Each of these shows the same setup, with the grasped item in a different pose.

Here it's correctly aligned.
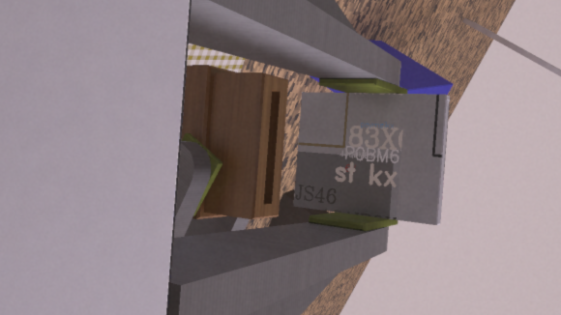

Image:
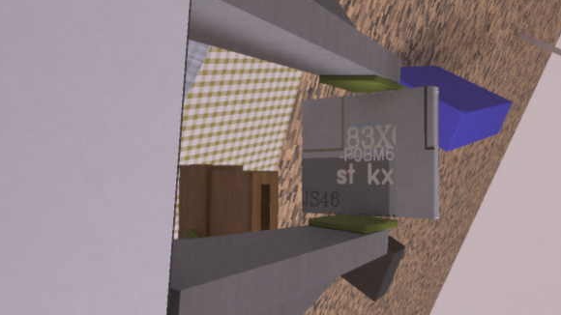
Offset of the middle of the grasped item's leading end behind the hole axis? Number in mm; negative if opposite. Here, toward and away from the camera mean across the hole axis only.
-1.9
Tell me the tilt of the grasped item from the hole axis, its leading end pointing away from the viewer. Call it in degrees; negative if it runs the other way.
1
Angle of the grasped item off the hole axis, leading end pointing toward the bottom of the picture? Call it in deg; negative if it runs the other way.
0
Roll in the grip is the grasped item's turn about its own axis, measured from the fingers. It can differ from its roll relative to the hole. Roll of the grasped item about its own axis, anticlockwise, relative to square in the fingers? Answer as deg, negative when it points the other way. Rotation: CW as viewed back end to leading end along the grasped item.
0
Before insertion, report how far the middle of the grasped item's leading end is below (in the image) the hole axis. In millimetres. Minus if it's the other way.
-18.4
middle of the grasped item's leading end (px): [304, 156]
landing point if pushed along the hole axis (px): [263, 157]
